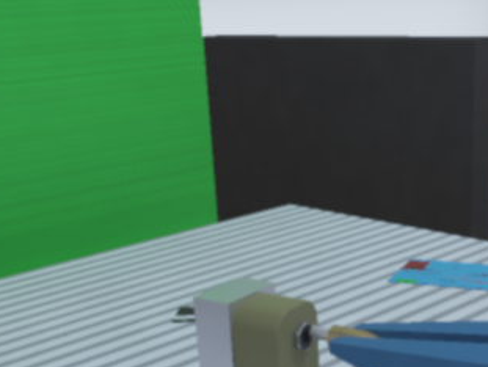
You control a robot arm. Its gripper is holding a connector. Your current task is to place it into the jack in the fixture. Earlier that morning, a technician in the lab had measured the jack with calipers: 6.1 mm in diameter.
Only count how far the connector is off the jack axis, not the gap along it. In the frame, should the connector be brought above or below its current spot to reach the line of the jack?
Below

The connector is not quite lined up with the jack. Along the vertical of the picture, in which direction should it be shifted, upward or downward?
Downward

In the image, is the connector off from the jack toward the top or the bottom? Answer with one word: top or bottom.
top
